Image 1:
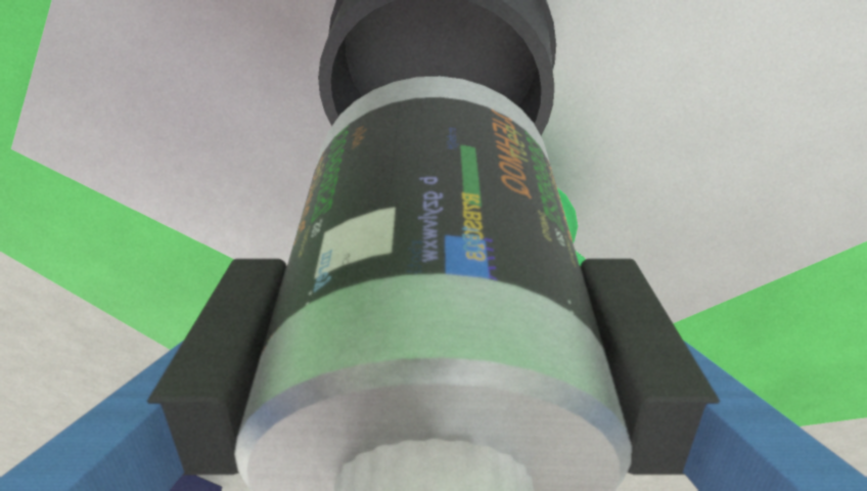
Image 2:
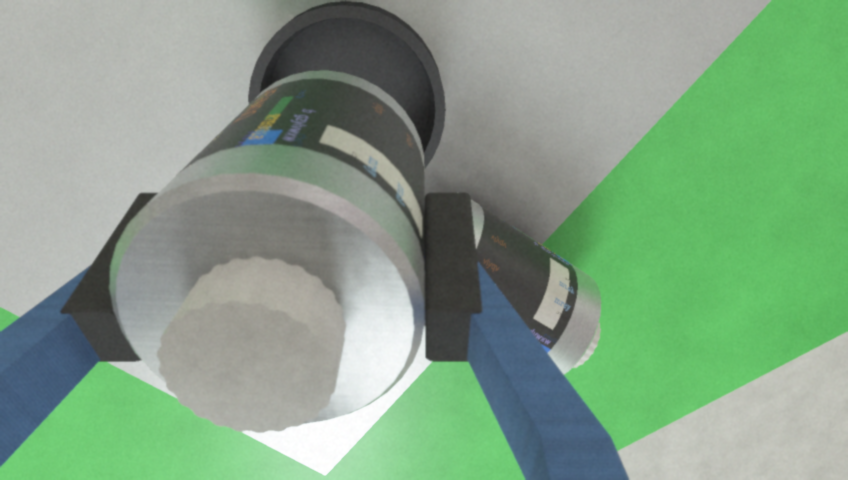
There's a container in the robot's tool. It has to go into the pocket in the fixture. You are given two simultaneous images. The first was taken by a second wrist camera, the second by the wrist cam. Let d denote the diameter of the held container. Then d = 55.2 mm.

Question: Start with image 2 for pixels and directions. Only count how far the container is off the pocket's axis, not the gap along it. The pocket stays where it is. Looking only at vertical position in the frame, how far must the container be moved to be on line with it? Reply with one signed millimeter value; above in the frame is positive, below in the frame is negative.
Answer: +7.8 mm

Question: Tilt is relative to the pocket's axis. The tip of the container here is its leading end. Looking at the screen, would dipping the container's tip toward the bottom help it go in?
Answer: Yes

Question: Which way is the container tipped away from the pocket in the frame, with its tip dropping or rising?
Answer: rising

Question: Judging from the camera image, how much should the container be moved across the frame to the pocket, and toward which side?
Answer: 3.4 mm toward the right

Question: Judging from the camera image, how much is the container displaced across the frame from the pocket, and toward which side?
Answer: 3.4 mm toward the left

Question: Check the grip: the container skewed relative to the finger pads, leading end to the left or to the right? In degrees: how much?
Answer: 0 degrees

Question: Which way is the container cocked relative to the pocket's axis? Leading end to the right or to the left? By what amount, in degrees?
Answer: 5 degrees right

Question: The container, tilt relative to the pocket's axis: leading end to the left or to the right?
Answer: Right
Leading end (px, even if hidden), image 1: [433, 181]
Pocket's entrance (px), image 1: [434, 100]
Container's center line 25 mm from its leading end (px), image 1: [433, 250]
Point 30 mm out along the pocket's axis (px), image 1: [425, 163]
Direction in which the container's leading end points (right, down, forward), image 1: [0.00, -0.66, 0.75]
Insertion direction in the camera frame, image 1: [0.08, -0.75, 0.66]
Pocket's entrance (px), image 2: [348, 111]
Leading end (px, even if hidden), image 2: [331, 164]
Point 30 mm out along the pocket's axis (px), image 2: [344, 127]
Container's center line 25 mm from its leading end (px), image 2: [317, 200]
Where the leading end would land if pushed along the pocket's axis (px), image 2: [340, 133]
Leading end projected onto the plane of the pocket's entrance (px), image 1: [446, 77]
